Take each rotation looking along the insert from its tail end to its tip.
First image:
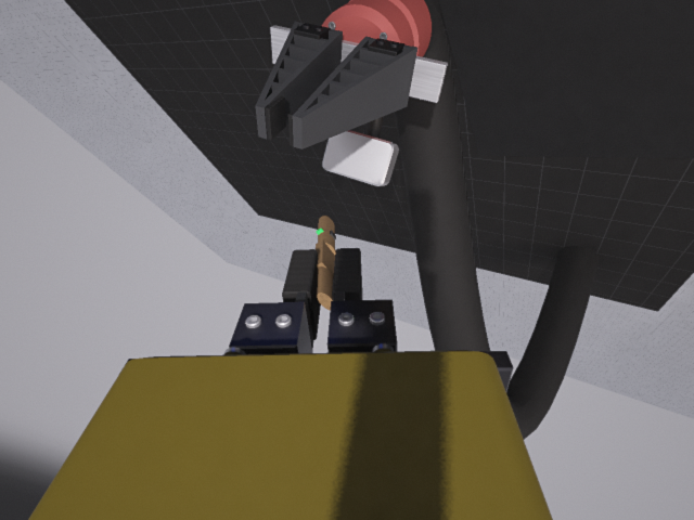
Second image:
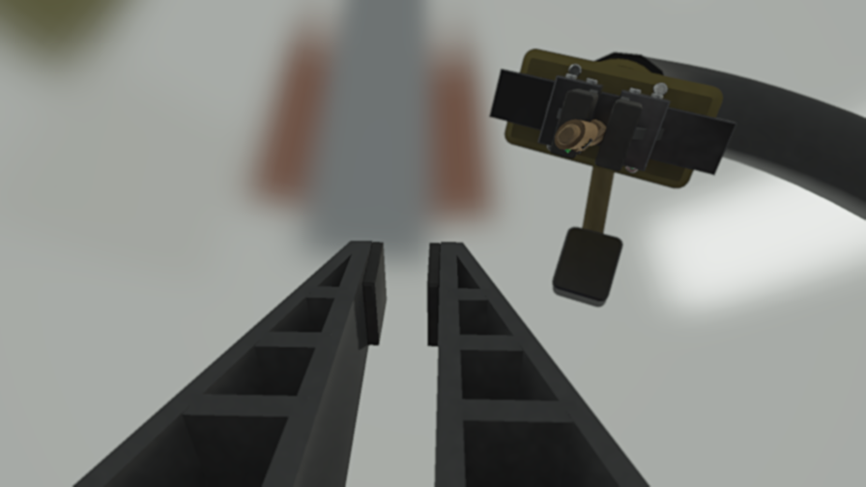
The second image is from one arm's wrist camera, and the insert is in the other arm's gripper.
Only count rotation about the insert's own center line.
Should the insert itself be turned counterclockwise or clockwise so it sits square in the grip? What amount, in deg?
Clockwise, 31°
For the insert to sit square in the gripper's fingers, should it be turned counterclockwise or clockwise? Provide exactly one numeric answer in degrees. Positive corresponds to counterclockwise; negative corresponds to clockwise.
-31
